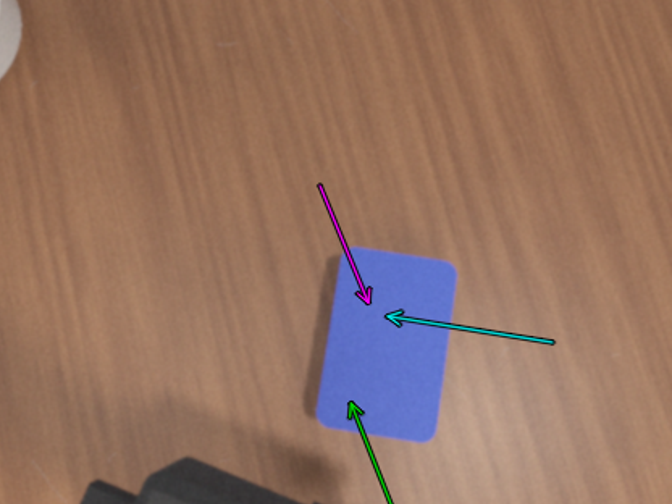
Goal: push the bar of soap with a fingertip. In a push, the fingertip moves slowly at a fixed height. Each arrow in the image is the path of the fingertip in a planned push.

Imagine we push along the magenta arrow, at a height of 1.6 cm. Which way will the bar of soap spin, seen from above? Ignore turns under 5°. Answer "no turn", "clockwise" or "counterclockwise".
no turn

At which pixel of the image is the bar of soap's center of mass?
[385, 344]

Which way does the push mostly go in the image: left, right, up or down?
down
